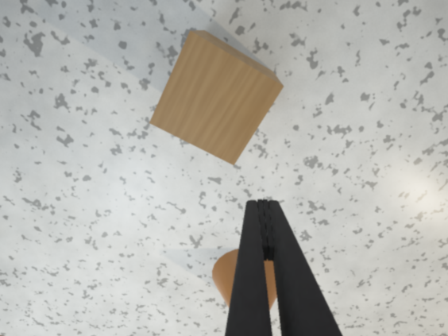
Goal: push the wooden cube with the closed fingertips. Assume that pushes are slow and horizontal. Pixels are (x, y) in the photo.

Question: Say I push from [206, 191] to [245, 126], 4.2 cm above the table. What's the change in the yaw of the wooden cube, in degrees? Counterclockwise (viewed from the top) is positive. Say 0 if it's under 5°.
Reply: 31

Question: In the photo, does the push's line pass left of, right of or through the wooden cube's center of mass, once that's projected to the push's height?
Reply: Right of it

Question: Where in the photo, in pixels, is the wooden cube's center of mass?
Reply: [218, 94]

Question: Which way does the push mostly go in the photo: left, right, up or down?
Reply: up
